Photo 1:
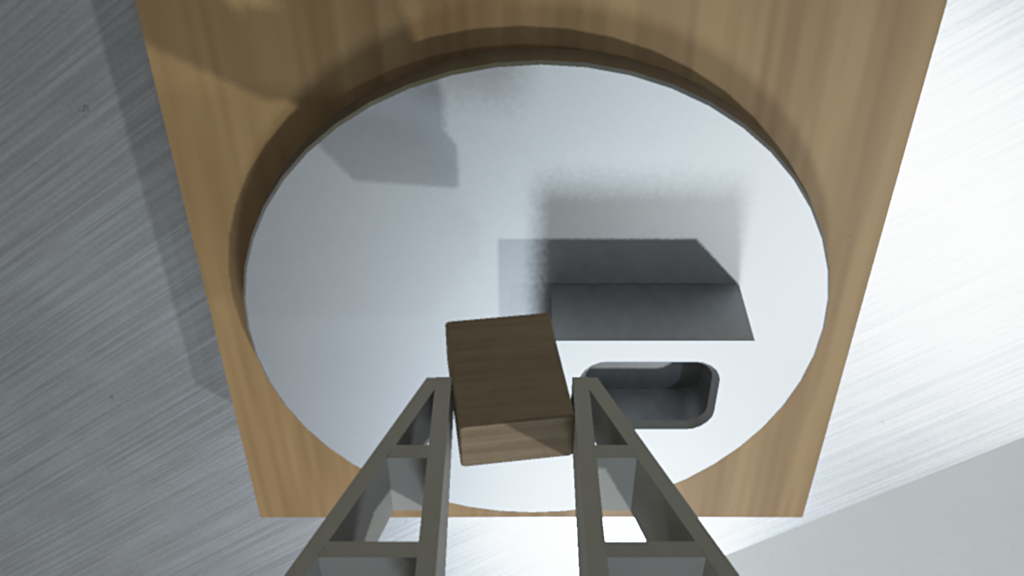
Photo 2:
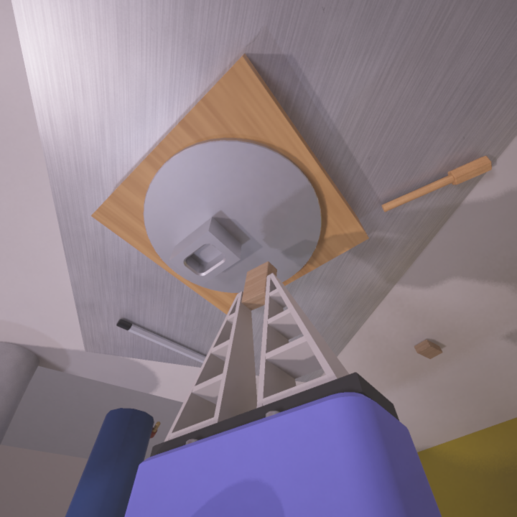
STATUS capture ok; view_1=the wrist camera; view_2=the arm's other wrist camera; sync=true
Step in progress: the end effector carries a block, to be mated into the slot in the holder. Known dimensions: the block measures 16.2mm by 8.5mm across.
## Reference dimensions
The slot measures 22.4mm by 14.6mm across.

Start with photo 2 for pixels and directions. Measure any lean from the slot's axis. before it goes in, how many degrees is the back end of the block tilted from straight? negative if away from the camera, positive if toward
-6°

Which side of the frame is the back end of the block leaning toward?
Left

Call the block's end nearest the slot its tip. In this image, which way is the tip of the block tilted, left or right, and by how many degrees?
Right, 5 degrees
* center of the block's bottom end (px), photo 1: (497, 336)
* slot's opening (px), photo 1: (647, 396)
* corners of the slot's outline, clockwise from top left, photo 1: (586, 366), (715, 366), (705, 425), (582, 425)
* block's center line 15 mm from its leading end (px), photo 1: (510, 404)
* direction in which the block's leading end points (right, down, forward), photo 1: [-0.14, -0.62, 0.77]
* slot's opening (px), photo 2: (204, 260)
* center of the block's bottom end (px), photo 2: (261, 270)
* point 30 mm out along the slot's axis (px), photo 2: (195, 297)
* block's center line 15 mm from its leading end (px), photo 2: (259, 290)
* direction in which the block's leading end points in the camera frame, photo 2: [0.11, -0.69, 0.72]
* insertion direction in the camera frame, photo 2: [0.00, -0.63, 0.78]
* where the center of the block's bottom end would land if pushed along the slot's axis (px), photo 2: (261, 260)
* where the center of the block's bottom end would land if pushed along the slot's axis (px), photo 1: (498, 300)

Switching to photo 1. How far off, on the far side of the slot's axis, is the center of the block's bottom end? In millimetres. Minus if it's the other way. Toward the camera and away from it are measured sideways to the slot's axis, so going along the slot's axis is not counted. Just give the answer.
-24

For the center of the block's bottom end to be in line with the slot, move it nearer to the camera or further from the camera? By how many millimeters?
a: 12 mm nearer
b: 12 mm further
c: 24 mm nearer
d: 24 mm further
d
